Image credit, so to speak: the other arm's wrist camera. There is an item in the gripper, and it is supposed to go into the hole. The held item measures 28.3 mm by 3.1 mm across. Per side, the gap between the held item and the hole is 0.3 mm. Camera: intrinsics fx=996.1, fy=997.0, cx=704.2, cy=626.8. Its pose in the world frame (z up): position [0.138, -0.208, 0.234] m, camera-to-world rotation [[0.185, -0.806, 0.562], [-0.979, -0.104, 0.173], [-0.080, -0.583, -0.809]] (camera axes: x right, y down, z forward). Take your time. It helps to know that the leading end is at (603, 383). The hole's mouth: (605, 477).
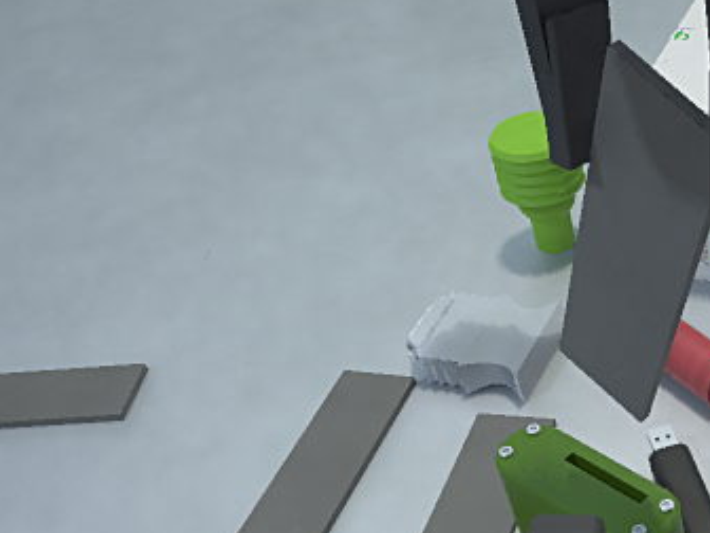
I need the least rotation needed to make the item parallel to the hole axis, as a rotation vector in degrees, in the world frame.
[-20, 11, 0]
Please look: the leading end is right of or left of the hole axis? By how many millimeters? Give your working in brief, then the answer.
Leading end at (603, 383), hole at (605, 477)
Gap along the axis ≈ 29.2 mm
Pushed straight in, it lands at (620, 466)
Its miss has a component of 17.5 px right
Scale that way ≈ 3.63 px/mm
Offset = 17.5 / 3.63 = 4.8 mm
So: Right, 4.8 mm
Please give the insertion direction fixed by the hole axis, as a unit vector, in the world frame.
[0.00, 0.00, -1.00]
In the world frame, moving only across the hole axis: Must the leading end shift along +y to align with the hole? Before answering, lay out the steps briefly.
Move right ≈ -4.8 mm, along [0.38, -0.92, 0.00]
Move farther from the camera ≈ -3.0 mm, along [0.92, 0.38, 0.00]
y: -4.8 × -0.92 + -3.0 × 0.38 = 3.3 mm
So: Yes
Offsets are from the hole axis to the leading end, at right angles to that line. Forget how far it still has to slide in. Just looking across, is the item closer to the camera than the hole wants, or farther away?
farther away
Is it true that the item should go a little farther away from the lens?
No
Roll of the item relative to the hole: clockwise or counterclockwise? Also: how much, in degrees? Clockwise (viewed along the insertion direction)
0°
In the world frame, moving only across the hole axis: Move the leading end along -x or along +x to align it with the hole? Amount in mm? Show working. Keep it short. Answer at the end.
Move right ≈ -4.8 mm, along [0.38, -0.92, 0.00]
Move farther from the camera ≈ -3.0 mm, along [0.92, 0.38, 0.00]
x: -4.8 × 0.38 + -3.0 × 0.92 = -4.6 mm
So: -x, 4.6 mm
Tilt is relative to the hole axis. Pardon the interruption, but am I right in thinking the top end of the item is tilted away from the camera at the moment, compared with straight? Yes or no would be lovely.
No
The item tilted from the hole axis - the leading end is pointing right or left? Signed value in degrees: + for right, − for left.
-14
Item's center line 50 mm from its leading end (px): (636, 246)
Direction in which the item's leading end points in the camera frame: [-0.23, 0.35, 0.91]
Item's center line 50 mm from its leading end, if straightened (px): (565, 200)
